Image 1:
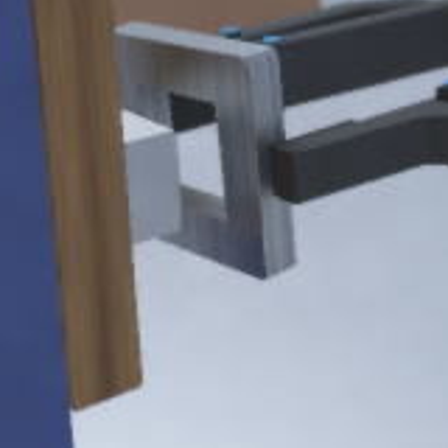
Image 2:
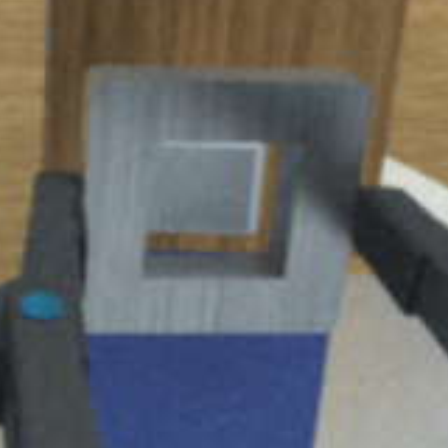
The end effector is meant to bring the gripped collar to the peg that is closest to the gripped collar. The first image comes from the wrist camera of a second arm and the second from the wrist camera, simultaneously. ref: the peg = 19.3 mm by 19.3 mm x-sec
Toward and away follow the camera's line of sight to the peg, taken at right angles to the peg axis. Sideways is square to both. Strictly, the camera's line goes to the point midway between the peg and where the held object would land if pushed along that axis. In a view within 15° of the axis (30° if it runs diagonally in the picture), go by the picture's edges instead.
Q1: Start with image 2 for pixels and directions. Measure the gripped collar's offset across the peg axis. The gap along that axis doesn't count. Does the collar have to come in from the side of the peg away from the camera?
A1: No
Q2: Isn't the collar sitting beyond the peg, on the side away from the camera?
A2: No
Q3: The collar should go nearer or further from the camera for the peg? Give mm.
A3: Further, 2.2 mm.
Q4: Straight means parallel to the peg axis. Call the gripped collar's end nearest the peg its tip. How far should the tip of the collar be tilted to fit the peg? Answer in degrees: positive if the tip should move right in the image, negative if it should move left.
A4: +6°
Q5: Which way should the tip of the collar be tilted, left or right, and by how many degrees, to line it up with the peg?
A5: Right, 6 degrees
